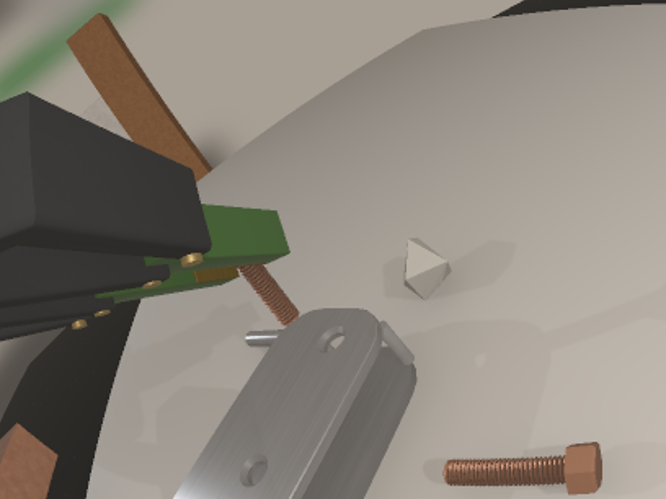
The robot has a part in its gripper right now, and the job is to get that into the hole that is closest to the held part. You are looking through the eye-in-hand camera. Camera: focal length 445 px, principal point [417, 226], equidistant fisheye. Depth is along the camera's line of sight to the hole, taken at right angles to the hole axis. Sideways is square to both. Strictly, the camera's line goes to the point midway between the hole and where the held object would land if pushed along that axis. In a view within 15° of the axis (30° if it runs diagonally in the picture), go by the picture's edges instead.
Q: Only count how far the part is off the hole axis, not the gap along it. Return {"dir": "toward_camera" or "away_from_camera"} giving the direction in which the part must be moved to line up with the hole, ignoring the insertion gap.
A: {"dir": "toward_camera"}

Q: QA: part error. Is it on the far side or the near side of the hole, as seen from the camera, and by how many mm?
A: Far side, 4.6 mm

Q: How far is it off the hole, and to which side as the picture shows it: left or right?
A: 5.5 mm to the left

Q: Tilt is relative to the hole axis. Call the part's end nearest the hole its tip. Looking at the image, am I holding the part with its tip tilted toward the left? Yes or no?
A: Yes

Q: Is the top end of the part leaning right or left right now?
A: Right

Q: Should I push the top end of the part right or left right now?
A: Left

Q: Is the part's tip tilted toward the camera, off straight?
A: Yes.

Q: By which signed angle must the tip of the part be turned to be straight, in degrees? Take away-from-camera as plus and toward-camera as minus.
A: +5°

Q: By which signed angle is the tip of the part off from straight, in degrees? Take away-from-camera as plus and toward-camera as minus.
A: -5°
